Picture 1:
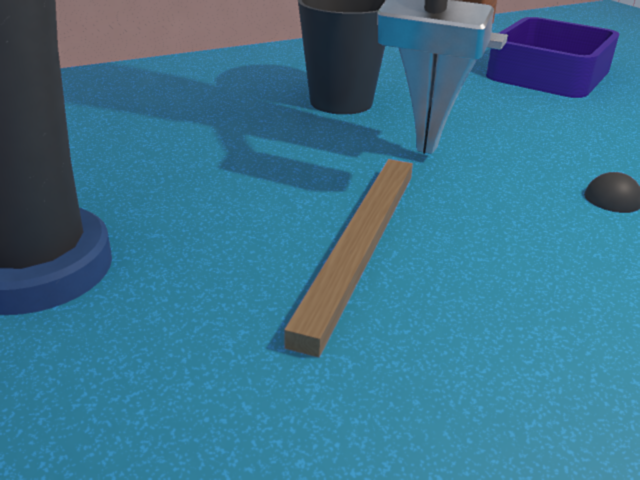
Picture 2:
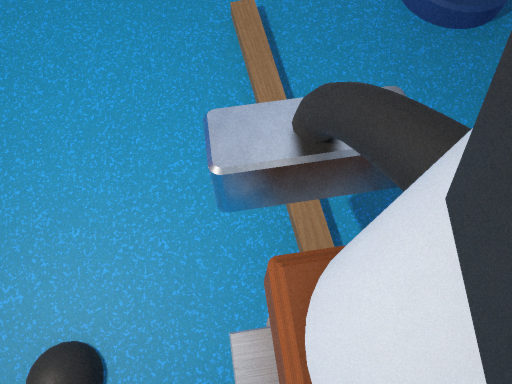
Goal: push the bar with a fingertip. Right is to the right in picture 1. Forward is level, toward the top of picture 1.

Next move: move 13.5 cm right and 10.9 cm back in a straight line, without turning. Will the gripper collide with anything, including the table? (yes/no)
no
